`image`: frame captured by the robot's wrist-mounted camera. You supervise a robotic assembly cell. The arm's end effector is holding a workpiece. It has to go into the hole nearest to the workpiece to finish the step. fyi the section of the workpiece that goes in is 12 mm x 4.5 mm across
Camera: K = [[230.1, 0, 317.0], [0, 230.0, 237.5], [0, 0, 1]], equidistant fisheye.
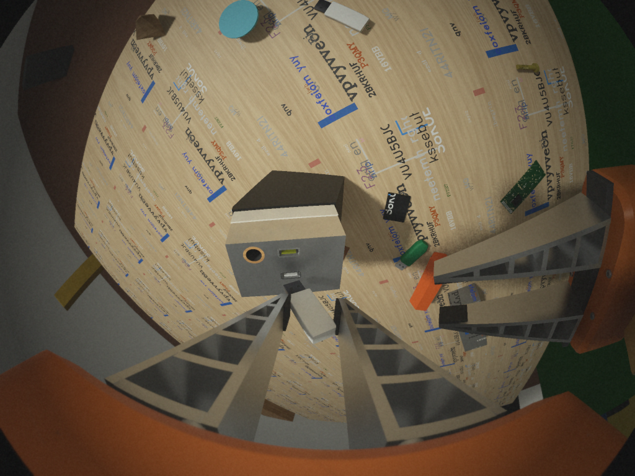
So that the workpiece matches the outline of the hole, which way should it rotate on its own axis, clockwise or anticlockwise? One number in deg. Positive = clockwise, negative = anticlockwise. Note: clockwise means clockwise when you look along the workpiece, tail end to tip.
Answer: -3

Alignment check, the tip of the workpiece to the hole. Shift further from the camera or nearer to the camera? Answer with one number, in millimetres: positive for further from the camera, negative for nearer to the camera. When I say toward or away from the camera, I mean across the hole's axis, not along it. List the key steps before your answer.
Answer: Tip at [291, 284], hole at [290, 275]
Gap along the axis ≈ 9.1 mm
Pushed straight in, it lands at [290, 275]
Its miss has a component of 0.1 px nearer to the camera
Scale that way ≈ 0.98 px/mm
Offset = 0.1 / 0.98 = 0.1 mm
So: 0.1

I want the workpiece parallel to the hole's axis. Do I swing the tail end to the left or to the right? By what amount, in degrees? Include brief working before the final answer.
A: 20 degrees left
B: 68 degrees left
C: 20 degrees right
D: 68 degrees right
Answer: Tip at [291, 284]
30 mm back along its center line: [311, 315]
If it were straight, that would be at [294, 321]
The difference has a component of 16.9 px to the right
At about 1.67 px/mm, that's 16.9 / 1.67 = 10.1 mm
Its tail end leans asin(10.1 / 30) = 20° that way, so its tip points to the left
So: A

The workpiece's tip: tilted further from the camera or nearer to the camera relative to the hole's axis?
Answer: Further

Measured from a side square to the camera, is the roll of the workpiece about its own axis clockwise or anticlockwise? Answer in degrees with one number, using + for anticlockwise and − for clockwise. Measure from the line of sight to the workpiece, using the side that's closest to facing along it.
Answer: -21
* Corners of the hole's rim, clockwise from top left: [281, 273], [299, 272], [299, 277], [282, 278]
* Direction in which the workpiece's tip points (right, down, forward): [-0.47, -0.47, 0.75]
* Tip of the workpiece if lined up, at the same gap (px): [291, 284]
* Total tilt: 20 degrees
